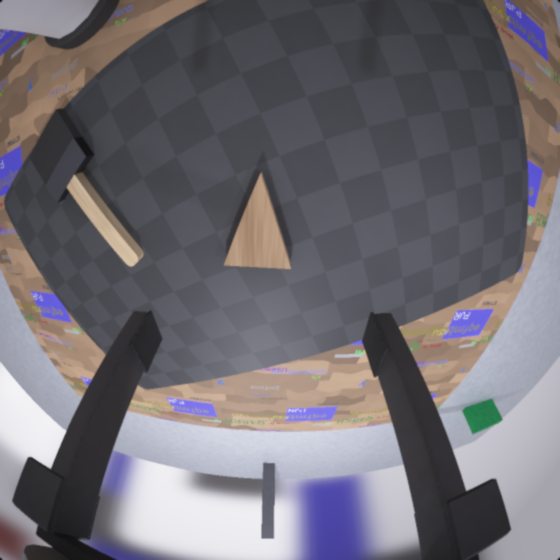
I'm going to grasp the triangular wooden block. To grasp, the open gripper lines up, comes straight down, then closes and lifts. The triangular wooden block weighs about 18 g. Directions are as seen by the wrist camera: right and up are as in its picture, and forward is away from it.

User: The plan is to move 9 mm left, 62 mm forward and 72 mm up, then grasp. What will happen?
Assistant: A finger catches its edge, and pushes it aside.

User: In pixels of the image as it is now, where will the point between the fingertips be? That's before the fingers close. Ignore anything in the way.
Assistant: (254, 215)

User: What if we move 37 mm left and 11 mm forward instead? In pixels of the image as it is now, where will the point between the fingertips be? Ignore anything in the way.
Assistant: (193, 323)

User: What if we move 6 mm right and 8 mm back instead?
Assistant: (268, 332)

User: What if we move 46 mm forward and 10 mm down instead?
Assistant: (264, 330)

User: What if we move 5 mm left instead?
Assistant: (248, 328)

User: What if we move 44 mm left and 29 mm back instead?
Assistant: (144, 337)

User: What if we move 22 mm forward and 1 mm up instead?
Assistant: (261, 319)

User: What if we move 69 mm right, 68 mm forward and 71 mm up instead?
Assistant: (354, 220)

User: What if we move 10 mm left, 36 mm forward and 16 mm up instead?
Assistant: (247, 292)
